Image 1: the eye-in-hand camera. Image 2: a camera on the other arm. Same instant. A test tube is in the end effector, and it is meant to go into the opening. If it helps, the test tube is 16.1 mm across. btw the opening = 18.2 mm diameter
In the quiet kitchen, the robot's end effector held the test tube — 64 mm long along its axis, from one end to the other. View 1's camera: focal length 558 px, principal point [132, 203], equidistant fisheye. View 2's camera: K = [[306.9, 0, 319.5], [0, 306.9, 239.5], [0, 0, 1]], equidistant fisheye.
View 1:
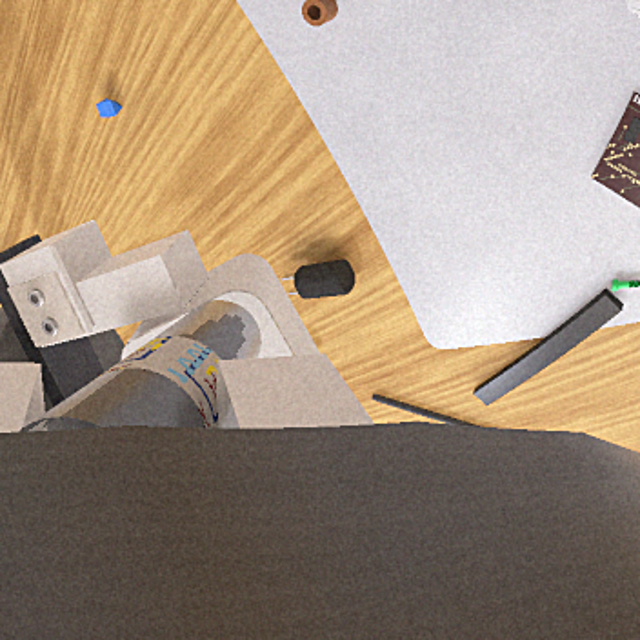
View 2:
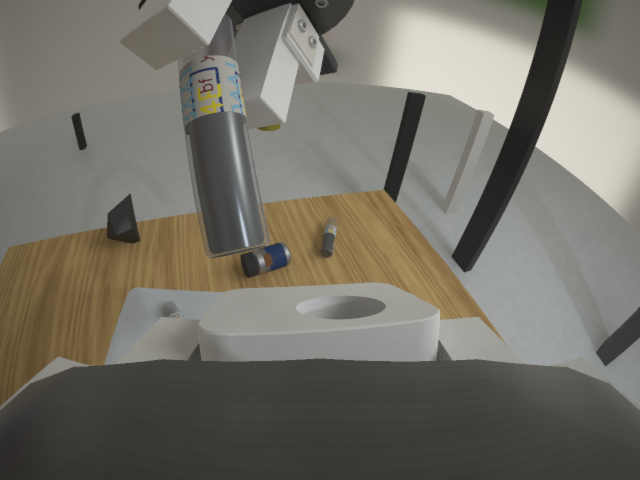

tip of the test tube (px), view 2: [238, 251]
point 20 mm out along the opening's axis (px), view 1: [206, 474]
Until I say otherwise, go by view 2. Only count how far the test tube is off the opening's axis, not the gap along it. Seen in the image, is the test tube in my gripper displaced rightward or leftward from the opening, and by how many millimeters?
Leftward, 22.0 mm
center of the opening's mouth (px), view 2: [340, 305]
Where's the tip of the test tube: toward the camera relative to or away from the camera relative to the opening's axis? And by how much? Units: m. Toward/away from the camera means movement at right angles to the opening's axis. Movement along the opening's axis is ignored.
away, 0.0137 m
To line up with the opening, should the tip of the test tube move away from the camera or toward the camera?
toward
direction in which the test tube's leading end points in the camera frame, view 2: [0.21, 0.98, 0.06]
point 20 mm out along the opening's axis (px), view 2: [339, 206]
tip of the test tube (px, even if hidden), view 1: [221, 339]
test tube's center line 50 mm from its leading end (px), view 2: [208, 66]
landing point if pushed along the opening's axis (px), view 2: [241, 295]
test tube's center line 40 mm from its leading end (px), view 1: [159, 410]
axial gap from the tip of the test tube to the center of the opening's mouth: 0.0106 m
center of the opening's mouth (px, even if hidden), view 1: [219, 423]
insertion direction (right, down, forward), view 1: [0.27, -0.16, 0.95]
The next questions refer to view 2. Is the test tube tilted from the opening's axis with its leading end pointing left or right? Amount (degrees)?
right, 10.5°
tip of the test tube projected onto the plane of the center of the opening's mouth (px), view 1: [227, 320]
